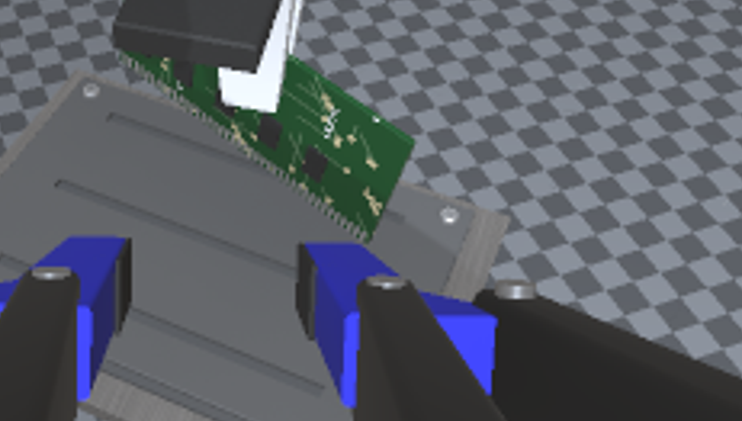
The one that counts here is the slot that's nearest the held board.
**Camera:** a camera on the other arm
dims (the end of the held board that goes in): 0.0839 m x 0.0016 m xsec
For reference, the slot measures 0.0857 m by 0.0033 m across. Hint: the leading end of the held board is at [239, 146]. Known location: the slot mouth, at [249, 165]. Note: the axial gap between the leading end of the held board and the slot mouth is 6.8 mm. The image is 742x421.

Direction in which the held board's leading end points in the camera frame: [-0.11, 0.55, 0.83]
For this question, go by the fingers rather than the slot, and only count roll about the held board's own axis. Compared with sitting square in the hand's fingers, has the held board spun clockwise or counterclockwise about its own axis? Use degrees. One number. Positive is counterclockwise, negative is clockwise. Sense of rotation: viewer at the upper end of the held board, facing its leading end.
-25
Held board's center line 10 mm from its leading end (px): [244, 122]
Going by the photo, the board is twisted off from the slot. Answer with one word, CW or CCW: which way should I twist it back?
CCW
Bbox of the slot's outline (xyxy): [107, 112, 404, 224]
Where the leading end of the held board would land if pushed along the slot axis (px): [238, 164]
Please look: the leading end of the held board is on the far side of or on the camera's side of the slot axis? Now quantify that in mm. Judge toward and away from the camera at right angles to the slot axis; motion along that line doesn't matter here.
0.1 mm to the far side
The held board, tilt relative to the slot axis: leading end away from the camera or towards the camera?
Away
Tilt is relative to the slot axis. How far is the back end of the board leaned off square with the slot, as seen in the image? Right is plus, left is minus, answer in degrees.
7°
